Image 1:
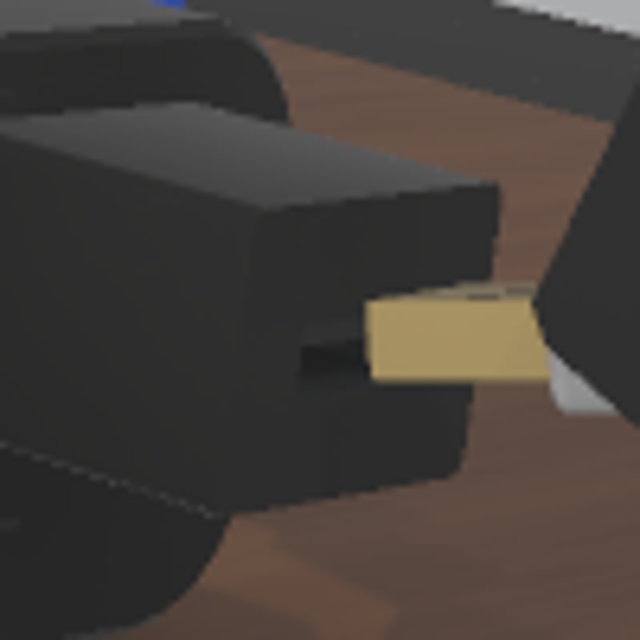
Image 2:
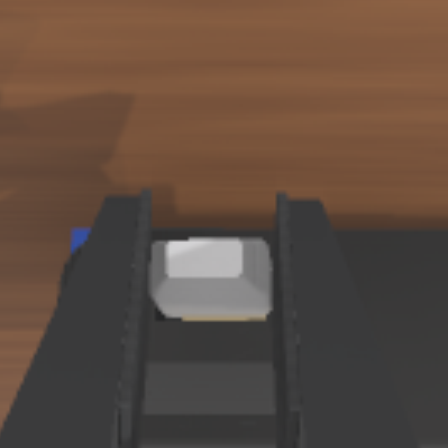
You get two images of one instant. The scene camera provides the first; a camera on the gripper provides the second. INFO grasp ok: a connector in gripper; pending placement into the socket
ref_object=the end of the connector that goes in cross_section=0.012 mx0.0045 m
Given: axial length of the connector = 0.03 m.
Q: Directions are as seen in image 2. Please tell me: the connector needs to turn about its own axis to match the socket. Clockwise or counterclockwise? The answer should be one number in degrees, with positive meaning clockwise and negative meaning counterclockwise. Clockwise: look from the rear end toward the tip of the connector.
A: 0

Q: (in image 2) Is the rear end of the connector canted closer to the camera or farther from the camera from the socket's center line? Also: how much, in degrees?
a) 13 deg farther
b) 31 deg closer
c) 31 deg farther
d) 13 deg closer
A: d

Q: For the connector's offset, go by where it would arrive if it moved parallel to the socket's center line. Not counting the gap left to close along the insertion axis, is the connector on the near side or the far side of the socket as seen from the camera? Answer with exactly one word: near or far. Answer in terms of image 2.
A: near

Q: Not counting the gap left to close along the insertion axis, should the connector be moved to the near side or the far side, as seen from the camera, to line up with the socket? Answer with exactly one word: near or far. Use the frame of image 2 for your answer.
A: far

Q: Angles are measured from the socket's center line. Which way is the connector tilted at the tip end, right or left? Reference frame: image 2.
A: Right

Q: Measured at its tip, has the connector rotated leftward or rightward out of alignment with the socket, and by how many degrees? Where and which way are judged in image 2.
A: Rightward, 5°
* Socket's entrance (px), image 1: (362, 346)
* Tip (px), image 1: (418, 331)
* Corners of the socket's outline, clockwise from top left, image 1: (307, 313), (428, 296), (415, 379), (295, 398)
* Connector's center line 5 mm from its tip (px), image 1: (495, 331)
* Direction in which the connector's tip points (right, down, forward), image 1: [-0.76, 0.05, 0.65]
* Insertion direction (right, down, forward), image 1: [-0.70, -0.19, 0.69]
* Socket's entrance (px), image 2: (196, 305)
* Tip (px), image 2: (224, 305)
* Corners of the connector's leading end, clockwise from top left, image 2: (183, 291), (265, 289), (265, 320), (183, 321)
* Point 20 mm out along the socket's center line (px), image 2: (192, 244)
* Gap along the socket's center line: 6.3 mm
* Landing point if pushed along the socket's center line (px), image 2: (224, 323)
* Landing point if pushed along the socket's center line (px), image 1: (328, 305)

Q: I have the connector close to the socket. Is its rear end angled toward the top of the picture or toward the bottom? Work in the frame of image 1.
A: Top
